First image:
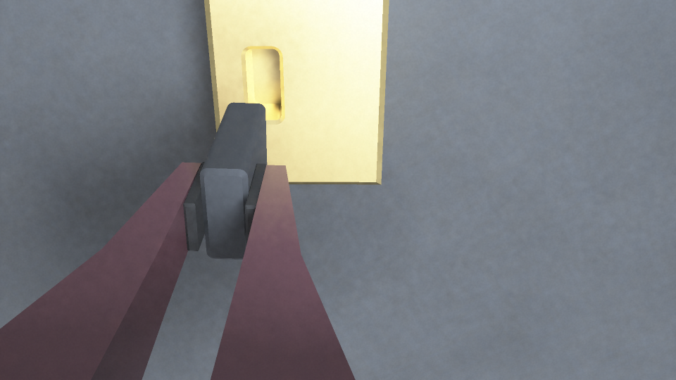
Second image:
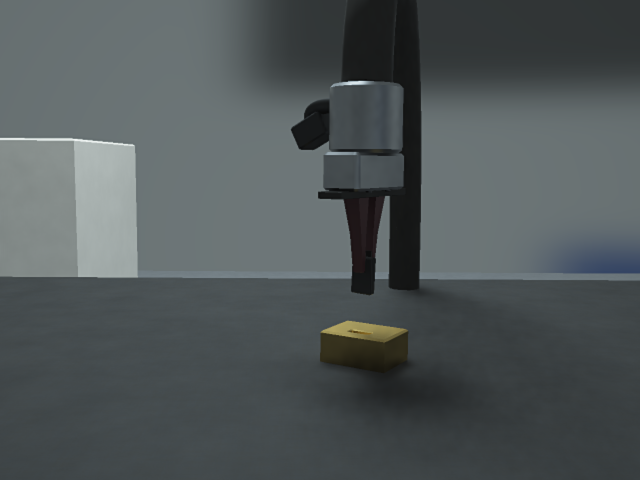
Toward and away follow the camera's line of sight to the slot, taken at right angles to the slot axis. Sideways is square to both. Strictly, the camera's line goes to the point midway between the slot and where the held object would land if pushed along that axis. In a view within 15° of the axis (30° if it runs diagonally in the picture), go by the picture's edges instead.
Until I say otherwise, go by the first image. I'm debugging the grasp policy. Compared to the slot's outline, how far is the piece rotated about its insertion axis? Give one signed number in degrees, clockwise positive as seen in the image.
1.7°
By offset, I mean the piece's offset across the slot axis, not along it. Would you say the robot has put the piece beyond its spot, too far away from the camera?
Yes
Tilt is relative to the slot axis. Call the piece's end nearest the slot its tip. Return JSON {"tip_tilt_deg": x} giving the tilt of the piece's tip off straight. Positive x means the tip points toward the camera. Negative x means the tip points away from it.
{"tip_tilt_deg": 2.3}
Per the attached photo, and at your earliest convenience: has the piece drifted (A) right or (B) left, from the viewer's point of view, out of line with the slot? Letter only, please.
A
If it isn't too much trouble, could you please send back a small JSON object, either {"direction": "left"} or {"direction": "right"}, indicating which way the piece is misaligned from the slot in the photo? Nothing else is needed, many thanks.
{"direction": "right"}
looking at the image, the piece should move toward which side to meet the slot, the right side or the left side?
the left side
